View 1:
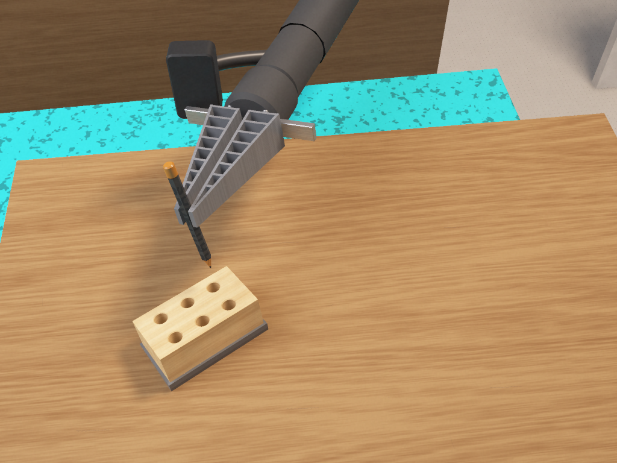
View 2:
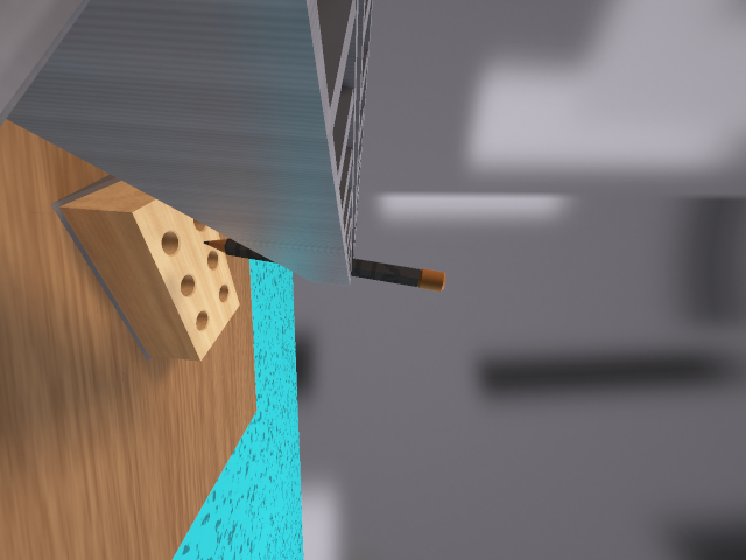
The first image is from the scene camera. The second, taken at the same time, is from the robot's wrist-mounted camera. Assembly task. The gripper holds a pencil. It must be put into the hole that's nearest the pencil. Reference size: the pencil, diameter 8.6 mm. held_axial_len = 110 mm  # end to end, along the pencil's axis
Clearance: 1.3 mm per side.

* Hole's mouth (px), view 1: [213, 286]
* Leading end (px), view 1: [210, 267]
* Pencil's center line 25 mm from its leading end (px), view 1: [202, 246]
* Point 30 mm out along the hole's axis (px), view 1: [205, 262]
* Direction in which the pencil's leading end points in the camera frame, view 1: [0.19, 0.72, 0.67]
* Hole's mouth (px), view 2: [171, 243]
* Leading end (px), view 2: [204, 242]
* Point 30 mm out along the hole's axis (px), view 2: [232, 248]
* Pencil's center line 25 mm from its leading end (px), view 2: [255, 251]
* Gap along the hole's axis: 18.9 mm
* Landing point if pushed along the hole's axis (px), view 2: [164, 239]
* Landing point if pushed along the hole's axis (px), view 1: [215, 282]
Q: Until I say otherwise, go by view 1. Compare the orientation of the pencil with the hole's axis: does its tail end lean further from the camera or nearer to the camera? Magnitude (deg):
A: 3.1° further
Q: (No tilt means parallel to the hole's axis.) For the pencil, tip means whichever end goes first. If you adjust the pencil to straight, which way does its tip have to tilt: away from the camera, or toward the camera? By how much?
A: Away from the camera, 3.1 degrees
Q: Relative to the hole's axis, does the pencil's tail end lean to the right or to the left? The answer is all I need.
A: Left
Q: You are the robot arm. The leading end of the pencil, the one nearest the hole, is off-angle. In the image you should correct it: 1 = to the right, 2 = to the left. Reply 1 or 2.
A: 2
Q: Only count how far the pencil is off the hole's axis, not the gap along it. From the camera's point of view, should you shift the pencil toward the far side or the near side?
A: The near side
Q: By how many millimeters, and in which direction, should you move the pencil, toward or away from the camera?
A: 3.9 mm toward the camera
